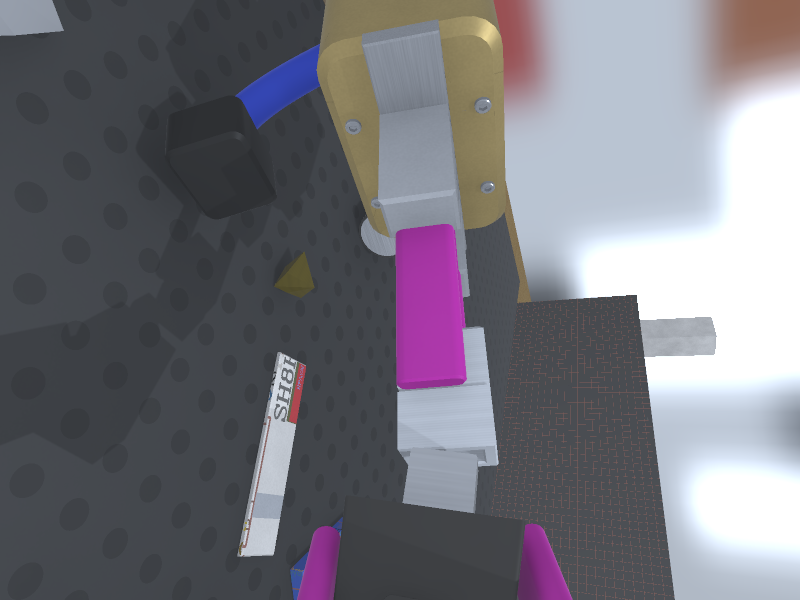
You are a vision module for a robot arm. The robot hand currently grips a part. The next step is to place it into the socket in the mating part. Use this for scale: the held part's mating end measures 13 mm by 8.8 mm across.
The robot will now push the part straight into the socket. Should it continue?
No. Tilt the part's rear end 10° right, pivoting on its tip. Roll it 2° counterclockwise, as seen from its rear end. Shift the part 1.0 mm right and 12.0 mm away from the camera. Then guide it straight in.
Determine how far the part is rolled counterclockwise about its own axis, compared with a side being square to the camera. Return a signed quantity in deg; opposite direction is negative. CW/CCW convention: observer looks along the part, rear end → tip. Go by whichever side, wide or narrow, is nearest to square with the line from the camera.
6
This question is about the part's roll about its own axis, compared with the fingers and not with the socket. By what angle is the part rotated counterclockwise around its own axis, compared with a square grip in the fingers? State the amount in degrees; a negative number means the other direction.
8
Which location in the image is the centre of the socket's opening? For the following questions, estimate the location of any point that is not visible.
[450, 458]
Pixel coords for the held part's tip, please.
[445, 457]
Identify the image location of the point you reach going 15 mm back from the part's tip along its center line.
[436, 537]
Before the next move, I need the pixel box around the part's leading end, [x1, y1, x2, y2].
[412, 447, 476, 467]
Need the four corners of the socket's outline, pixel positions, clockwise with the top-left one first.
[414, 454], [482, 450], [484, 463], [421, 466]
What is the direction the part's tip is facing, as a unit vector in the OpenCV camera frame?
[0.16, -0.82, 0.55]
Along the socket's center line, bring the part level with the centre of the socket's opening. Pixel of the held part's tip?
[444, 442]
